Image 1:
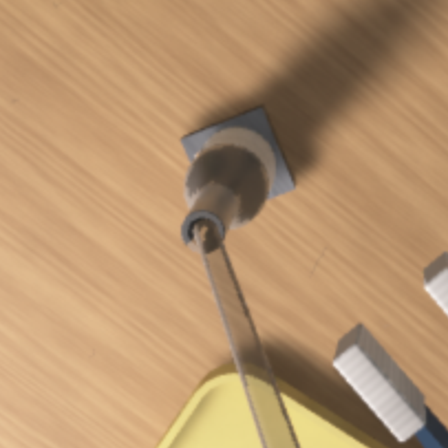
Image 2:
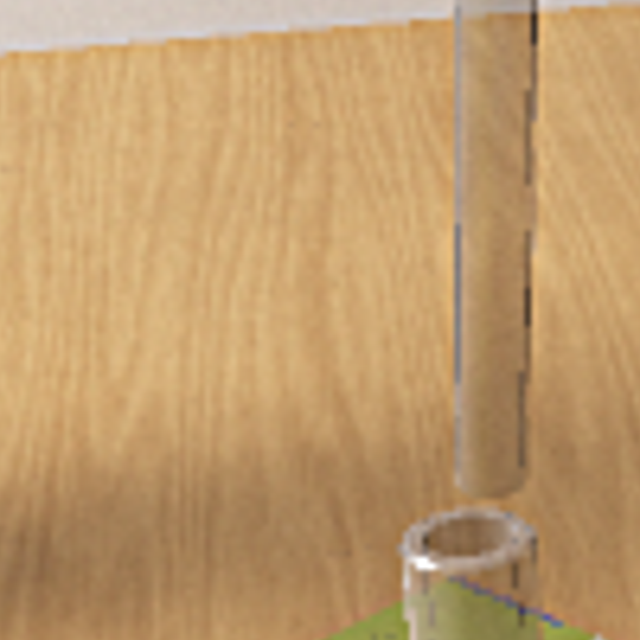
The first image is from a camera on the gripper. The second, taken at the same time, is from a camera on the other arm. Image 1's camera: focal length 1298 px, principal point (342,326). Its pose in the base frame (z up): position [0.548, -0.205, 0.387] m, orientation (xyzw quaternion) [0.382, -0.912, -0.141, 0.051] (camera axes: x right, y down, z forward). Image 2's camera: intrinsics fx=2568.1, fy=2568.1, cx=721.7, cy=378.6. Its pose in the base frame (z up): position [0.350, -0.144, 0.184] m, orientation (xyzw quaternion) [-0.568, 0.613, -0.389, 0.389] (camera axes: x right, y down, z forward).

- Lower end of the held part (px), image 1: (205,230)
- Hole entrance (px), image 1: (202,232)
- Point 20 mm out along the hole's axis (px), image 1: (191,253)
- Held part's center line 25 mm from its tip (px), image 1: (219,268)
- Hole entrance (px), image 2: (468,536)
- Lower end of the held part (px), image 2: (490,476)
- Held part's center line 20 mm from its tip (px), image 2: (493,254)
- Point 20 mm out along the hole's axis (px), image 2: (448,291)
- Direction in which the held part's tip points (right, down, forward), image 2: [-0.06, 0.81, 0.59]
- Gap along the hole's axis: 0.0049 m
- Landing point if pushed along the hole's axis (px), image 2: (494,534)
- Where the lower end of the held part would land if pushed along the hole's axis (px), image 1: (208,225)

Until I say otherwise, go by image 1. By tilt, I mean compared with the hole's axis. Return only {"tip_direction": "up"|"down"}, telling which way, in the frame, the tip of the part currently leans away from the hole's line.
{"tip_direction": "up"}

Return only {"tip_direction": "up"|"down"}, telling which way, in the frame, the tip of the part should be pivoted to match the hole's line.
{"tip_direction": "down"}

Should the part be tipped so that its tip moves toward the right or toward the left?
Its tip should move toward the right.

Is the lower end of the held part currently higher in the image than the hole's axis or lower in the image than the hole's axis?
Higher

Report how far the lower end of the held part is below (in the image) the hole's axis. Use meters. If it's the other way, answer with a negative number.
-0.0015

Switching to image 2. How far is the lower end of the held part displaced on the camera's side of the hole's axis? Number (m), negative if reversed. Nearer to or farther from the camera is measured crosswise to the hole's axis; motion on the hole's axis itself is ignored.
0.0000
